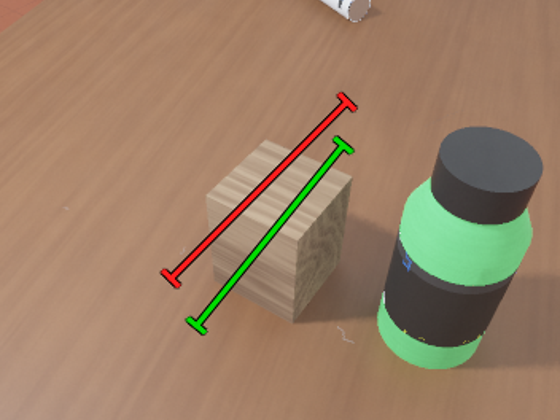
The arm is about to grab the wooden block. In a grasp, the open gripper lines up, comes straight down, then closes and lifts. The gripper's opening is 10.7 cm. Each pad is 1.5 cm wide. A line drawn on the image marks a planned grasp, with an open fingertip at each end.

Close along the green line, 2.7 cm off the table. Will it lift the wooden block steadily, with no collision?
Yes
